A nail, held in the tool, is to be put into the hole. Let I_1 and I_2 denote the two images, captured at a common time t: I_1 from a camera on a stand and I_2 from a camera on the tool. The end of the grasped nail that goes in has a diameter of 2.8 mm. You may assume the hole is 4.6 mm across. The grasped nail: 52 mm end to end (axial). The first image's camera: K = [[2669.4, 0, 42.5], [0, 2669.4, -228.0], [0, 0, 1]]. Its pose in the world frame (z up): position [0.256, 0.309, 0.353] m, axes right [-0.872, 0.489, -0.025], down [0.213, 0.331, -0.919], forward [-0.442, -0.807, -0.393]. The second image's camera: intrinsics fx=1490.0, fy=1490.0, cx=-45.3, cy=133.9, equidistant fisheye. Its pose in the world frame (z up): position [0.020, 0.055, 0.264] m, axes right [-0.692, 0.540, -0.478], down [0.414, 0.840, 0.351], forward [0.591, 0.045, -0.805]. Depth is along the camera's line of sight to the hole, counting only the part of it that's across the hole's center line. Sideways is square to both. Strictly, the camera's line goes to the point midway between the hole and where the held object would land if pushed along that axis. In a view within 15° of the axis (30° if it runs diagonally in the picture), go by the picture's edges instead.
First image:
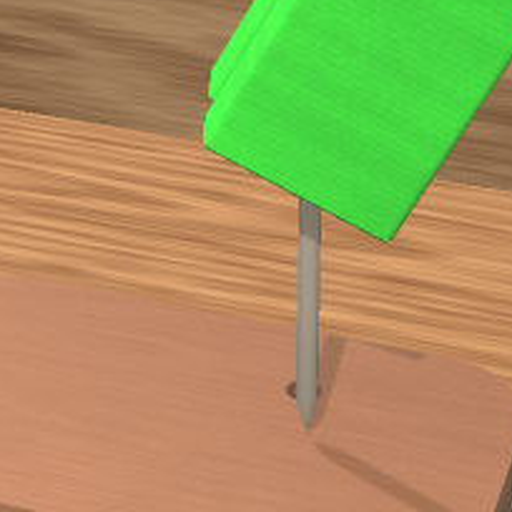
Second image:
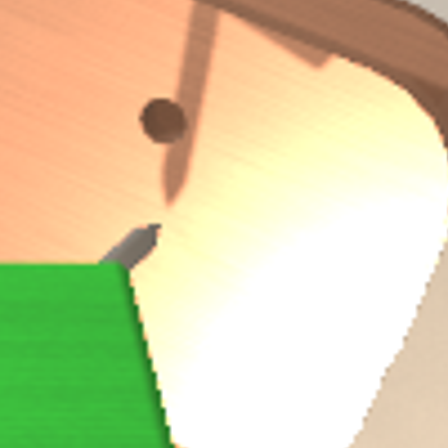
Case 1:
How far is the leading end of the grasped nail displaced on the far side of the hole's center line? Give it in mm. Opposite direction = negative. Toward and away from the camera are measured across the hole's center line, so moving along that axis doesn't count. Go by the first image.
-10
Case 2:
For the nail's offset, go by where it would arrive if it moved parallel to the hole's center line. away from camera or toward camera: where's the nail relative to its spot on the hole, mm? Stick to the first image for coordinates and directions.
toward camera, 10 mm
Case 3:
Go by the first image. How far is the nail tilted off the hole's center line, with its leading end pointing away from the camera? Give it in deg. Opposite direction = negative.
-4
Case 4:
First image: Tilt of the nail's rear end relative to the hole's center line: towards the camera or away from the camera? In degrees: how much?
away, 4°
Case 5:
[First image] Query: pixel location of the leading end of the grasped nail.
(306, 426)
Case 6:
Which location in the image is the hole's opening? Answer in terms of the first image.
(304, 389)
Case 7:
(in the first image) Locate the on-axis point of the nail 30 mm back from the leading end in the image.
(309, 216)
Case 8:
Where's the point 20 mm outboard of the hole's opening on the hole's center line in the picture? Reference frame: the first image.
(306, 259)
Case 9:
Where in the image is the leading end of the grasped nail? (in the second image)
(159, 225)
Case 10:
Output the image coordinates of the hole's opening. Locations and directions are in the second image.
(163, 122)
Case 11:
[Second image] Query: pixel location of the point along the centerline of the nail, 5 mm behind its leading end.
(139, 243)
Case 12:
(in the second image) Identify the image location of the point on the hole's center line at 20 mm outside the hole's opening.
(77, 203)
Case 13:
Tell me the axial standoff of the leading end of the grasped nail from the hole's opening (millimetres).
2 mm
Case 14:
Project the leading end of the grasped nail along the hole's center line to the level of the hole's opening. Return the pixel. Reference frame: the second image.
(165, 218)
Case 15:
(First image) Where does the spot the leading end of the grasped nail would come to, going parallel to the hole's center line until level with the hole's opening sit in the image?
(306, 437)
